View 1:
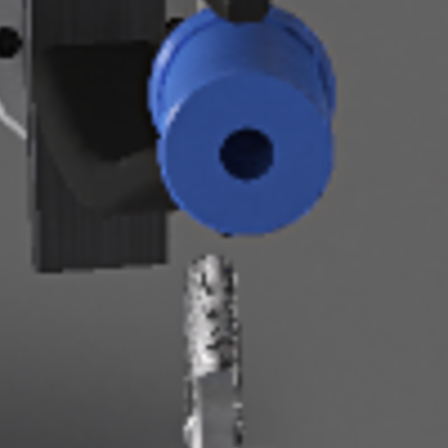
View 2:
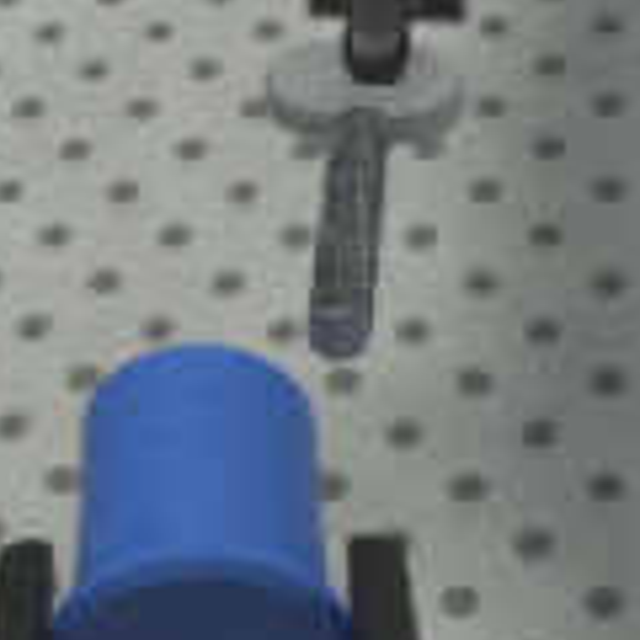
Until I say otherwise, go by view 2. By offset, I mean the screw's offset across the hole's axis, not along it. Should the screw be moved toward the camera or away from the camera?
away from the camera
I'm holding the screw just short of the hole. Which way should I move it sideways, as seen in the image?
Left.
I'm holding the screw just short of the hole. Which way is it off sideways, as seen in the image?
Right.
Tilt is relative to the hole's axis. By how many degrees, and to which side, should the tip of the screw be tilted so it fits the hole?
7° to the right
